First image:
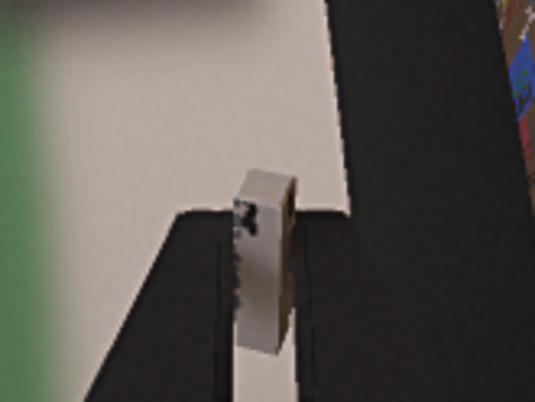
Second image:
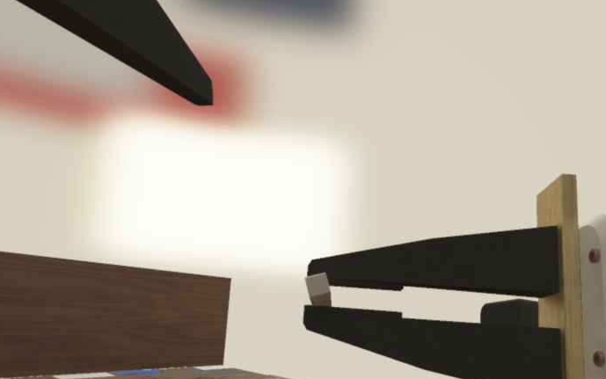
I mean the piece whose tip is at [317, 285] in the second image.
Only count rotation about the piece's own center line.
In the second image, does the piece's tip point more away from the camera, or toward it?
toward
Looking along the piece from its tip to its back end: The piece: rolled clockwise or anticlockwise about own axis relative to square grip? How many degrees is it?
18.4 degrees anticlockwise
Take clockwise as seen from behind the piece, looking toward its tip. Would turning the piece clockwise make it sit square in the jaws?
no
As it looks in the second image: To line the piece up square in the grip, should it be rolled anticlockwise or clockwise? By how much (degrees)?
18.4 degrees clockwise
